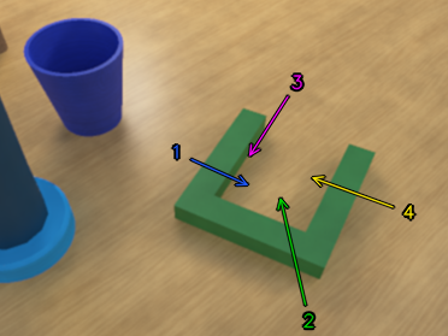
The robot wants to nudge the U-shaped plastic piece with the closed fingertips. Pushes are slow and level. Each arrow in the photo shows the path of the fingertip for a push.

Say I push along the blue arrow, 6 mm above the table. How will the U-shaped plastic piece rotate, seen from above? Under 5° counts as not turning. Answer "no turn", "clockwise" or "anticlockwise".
no turn
